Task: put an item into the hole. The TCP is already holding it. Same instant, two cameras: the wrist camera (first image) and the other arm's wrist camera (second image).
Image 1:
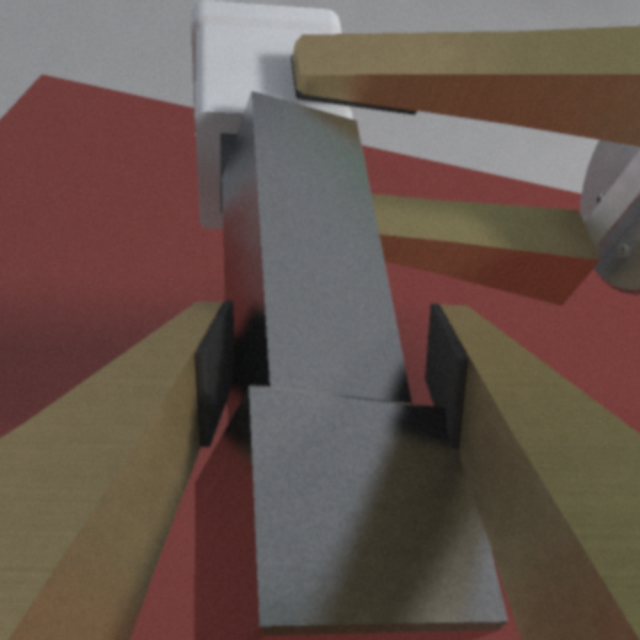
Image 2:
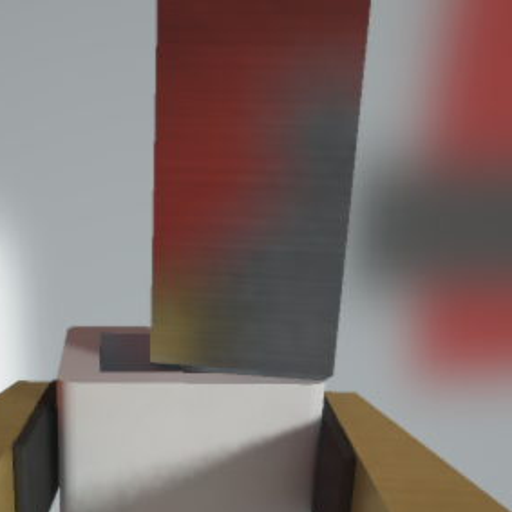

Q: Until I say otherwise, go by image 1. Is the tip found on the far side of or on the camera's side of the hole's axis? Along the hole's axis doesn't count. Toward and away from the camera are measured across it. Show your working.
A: Image 1: tip at (286, 147), hole at (271, 177)
Image 2: tip at (247, 355), hole at (182, 351)
Let g be the gap along the axis, d the offset away from image 1's camera, and s the offset to the right in image 1
s ≈ 4.7 mm
In image 1 it looks -7.4 mm out along the axis: 0.66 g + 0.75 d - 0.01 s = -7.4
In image 2 it looks -0.4 mm out along the axis: 0.97 g - 0.06 d - 0.22 s = -0.4
Solving: g = 0.0 mm, d = -9.8 mm
So: camera's side
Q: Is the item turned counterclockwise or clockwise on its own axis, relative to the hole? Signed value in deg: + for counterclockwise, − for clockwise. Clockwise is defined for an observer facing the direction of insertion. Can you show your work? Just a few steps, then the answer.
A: Across its tip, its midline runs from (240, 135) to (331, 158)
Matched to the hole, that would run from (238, 145) to (334, 148)
So it's rolled about 14° clockwise
So: -14
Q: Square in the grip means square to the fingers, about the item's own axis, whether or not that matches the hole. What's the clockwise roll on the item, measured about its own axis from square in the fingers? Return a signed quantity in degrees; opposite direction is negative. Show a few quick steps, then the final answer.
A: Across its tip, its midline runs from (240, 135) to (331, 158)
Square in the fingers, that would run from (238, 150) to (334, 143)
So it's rolled about 22° clockwise
So: 22
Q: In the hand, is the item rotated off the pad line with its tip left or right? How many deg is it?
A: 7° left
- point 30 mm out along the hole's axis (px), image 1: (278, 260)
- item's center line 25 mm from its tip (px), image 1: (294, 216)
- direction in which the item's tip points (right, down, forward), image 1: [-0.09, -0.84, 0.53]
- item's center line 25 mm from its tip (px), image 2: (257, 197)
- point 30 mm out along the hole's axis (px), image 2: (189, 162)
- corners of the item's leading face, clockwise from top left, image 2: (185, 335), (324, 344), (324, 380), (159, 368)
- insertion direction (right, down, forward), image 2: [-0.03, 0.94, 0.35]
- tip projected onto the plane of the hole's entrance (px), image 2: (247, 356)
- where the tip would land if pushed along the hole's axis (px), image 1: (286, 146)
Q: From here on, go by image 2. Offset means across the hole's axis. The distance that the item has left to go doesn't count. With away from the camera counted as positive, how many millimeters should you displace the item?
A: 1.8 mm
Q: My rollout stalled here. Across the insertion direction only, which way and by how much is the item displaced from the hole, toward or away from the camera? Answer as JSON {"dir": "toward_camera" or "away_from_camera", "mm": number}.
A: {"dir": "toward_camera", "mm": 1.8}
